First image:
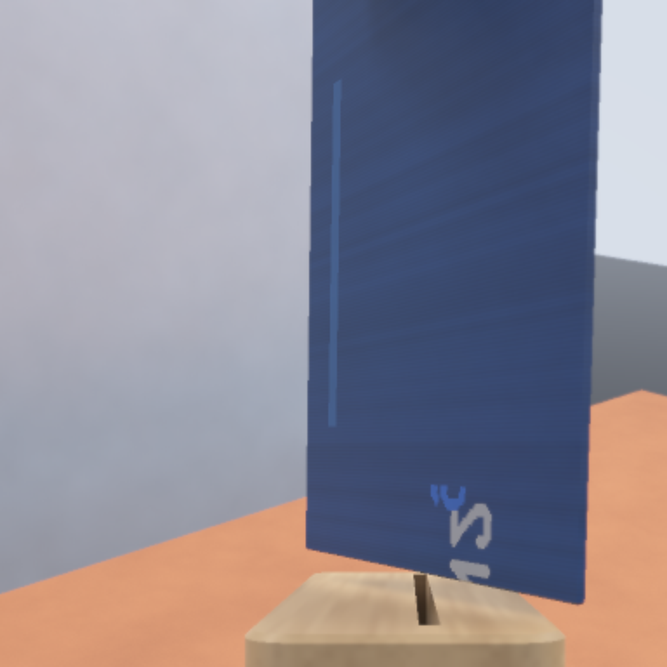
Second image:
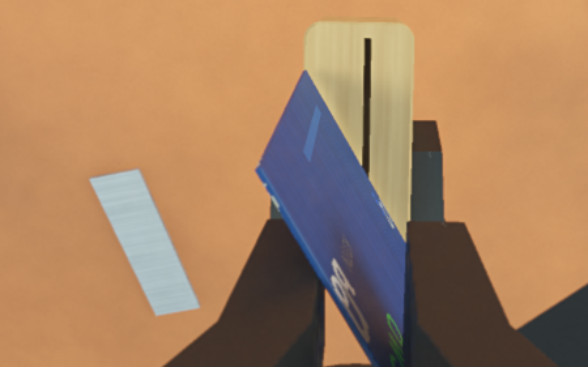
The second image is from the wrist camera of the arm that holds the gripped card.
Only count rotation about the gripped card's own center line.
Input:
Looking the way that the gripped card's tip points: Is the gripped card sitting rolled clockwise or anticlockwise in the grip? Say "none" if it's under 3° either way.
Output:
Anticlockwise

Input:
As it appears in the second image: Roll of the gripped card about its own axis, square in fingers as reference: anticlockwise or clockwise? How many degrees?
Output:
Anticlockwise, 30°
